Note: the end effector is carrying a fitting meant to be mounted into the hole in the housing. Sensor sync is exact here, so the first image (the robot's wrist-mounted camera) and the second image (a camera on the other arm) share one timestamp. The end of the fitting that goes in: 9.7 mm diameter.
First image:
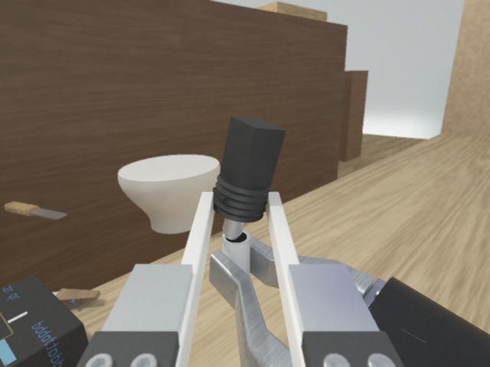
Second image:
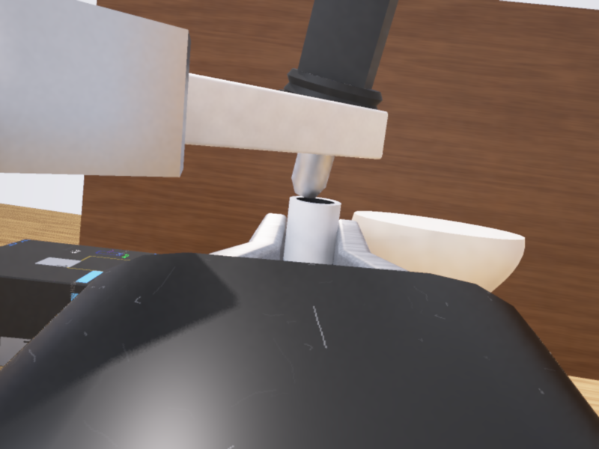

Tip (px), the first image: [231, 236]
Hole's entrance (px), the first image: [236, 236]
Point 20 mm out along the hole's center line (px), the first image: [236, 200]
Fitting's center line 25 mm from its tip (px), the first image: [242, 190]
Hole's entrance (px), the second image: [315, 200]
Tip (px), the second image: [305, 194]
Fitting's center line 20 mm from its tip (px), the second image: [325, 122]
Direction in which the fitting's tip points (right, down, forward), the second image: [-0.25, 0.91, 0.34]
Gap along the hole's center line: 1 mm
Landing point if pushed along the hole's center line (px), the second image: [304, 199]
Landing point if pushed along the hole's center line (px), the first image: [231, 238]
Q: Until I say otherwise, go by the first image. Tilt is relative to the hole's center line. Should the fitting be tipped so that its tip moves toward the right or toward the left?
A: Its tip should move toward the right.
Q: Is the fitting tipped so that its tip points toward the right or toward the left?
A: Its tip points toward the left.
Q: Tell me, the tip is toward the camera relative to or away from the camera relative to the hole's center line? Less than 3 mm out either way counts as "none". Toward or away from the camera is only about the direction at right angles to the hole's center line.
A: none
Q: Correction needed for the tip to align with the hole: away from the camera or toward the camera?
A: Away
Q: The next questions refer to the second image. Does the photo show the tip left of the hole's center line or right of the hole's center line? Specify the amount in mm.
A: Left, 3 mm
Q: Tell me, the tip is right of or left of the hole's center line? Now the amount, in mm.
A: Left, 3 mm
